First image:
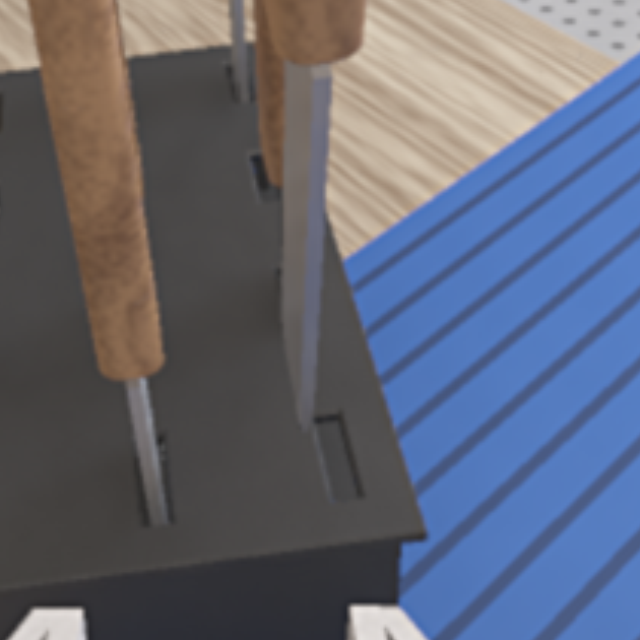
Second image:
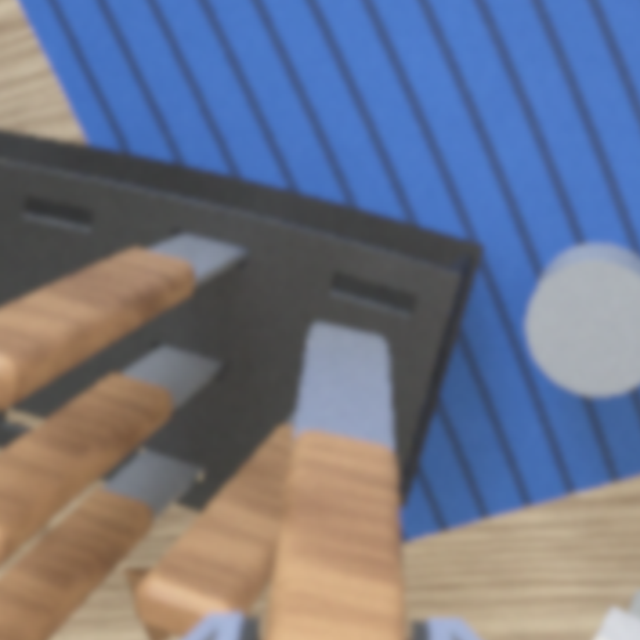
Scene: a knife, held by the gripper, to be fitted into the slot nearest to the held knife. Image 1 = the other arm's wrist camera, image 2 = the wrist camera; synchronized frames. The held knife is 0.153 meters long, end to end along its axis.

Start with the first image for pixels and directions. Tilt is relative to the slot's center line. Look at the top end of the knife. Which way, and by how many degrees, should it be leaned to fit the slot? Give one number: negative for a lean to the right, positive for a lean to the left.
+2°
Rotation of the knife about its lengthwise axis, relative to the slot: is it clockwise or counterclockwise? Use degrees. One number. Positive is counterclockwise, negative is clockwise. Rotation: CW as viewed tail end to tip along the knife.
0
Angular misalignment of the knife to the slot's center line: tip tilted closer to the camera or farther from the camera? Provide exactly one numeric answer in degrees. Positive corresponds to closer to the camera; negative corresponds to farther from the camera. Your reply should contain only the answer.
-13
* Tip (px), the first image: (296, 389)
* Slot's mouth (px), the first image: (335, 453)
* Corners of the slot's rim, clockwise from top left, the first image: (312, 414), (338, 410), (360, 495), (333, 498)
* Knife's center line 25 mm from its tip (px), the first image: (299, 293)
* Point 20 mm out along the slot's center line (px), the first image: (335, 365)
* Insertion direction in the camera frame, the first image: [0.07, 0.71, 0.70]
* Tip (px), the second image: (348, 331)
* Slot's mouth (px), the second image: (373, 294)
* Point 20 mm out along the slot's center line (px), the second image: (353, 312)
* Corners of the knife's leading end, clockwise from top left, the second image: (315, 322), (381, 336), (380, 340), (314, 326)
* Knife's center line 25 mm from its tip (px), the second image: (346, 366)
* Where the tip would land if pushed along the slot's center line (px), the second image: (363, 316)
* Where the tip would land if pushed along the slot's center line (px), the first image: (298, 454)
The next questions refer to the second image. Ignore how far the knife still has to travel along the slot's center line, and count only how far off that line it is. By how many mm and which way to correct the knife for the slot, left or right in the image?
2.4 mm right
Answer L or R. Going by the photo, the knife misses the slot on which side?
L
